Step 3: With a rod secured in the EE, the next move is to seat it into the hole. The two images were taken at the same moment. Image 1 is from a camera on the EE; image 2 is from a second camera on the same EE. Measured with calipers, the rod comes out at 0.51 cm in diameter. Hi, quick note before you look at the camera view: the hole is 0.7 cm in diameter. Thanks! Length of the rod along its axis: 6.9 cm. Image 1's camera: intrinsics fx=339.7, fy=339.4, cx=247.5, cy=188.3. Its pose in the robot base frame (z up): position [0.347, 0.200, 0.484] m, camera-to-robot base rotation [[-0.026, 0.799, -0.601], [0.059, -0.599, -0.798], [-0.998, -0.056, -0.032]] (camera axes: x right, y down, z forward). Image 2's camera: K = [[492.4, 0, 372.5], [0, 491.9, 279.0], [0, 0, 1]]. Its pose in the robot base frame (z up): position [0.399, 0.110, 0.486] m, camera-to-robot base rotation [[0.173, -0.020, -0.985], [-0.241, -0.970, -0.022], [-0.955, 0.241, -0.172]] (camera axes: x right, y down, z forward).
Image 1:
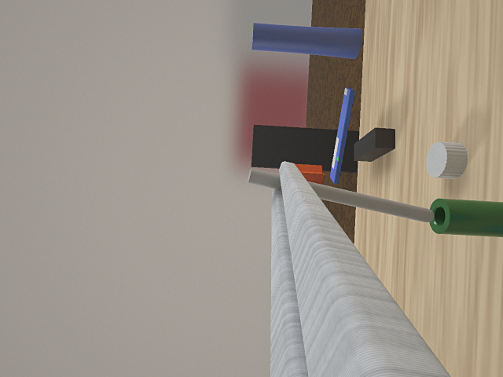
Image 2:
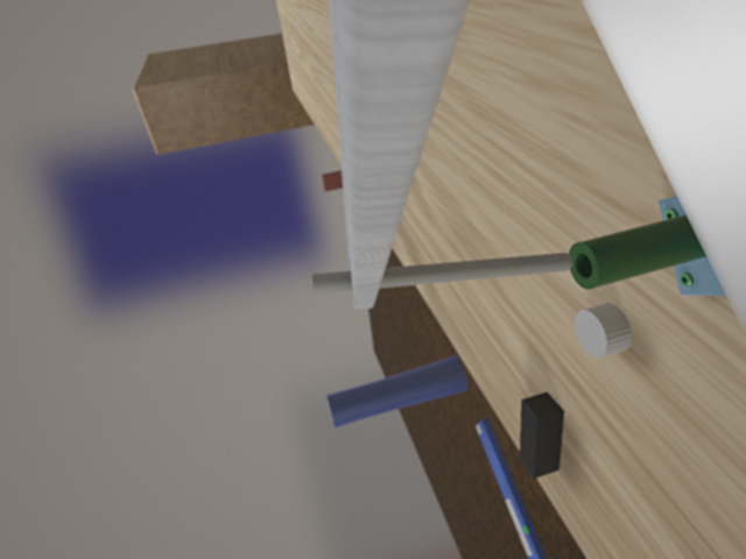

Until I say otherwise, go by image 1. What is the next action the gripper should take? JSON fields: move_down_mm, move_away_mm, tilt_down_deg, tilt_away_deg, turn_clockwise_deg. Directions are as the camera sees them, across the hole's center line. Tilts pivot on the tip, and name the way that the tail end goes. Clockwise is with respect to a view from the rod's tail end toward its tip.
{"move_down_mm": -0.4, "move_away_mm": 2.9, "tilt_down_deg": 9, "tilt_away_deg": 5, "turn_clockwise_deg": 0}
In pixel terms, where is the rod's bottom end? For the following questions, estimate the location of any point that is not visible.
(432, 216)
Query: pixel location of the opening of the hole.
(438, 216)
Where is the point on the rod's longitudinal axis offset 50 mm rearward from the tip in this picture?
(301, 187)
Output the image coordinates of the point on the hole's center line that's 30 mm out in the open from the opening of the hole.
(359, 211)
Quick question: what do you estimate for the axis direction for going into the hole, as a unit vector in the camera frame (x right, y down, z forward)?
[1.00, 0.06, 0.03]
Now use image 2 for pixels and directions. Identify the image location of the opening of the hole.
(582, 266)
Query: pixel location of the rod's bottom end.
(572, 261)
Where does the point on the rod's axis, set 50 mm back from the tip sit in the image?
(386, 277)
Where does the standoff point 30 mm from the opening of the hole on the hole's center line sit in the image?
(481, 293)
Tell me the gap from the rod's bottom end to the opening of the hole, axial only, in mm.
4.0 mm
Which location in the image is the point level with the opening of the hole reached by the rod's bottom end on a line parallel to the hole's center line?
(585, 257)
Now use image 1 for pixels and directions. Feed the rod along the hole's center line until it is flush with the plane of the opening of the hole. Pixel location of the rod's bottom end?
(443, 217)
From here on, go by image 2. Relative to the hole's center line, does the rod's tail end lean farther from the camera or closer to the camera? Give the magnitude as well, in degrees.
Farther, 4°
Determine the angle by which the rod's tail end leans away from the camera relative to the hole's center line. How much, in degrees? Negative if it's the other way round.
4
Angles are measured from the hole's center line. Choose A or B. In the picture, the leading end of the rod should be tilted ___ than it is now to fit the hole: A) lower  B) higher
B
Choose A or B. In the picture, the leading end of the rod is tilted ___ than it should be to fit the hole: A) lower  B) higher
A
